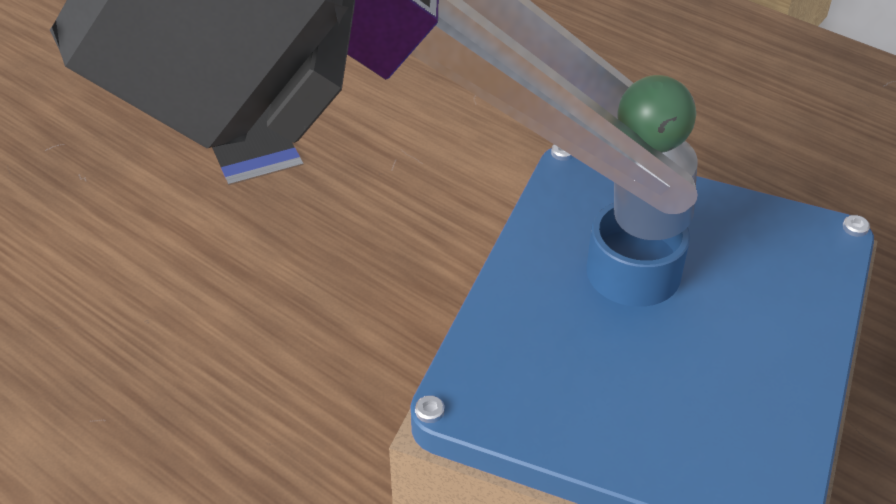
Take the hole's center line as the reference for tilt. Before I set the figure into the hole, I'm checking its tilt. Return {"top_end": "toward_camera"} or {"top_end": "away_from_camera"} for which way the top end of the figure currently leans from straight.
{"top_end": "toward_camera"}

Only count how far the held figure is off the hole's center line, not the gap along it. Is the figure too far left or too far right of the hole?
right

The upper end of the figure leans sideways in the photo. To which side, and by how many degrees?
Left, 5.8°
